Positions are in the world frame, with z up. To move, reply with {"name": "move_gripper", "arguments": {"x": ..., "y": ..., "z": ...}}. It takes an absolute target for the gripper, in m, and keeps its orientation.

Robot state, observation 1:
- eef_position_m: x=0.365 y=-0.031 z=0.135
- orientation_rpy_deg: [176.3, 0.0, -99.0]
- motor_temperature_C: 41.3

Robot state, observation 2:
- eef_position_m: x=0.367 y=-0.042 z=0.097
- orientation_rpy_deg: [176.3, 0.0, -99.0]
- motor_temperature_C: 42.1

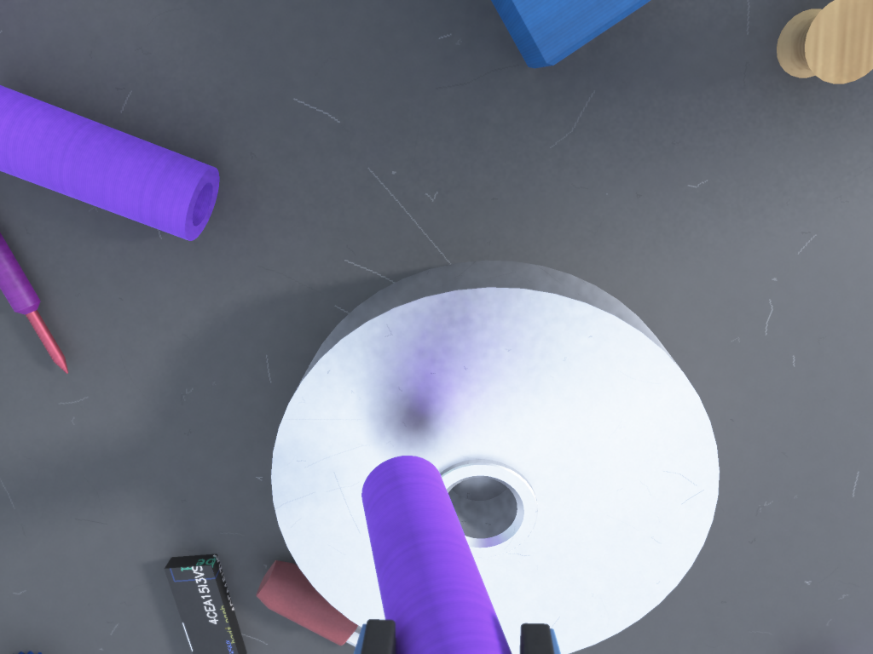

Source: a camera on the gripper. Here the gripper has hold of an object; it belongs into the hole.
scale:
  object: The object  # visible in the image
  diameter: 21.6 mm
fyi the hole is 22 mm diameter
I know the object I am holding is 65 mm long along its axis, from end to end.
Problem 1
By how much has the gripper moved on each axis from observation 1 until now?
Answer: x=0.002 y=-0.011 z=-0.038
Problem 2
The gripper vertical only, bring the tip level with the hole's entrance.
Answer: {"name": "move_gripper", "arguments": {"x": 0.367, "y": -0.042, "z": 0.081}}
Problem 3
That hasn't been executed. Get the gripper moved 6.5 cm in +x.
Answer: {"name": "move_gripper", "arguments": {"x": 0.432, "y": -0.042, "z": 0.097}}
